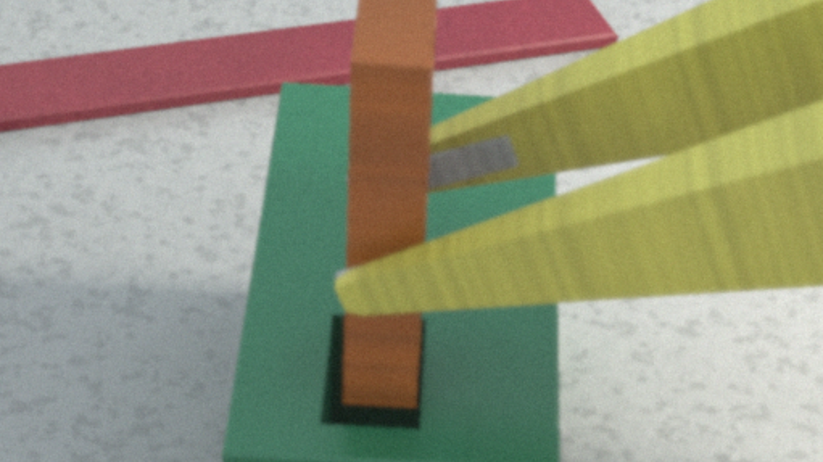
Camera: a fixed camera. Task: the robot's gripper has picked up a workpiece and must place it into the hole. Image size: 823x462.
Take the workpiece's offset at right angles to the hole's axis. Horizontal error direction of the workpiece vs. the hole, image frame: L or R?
R
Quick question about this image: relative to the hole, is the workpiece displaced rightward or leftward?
It's displaced rightward.
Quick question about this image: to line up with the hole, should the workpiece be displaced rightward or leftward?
It should be displaced leftward.
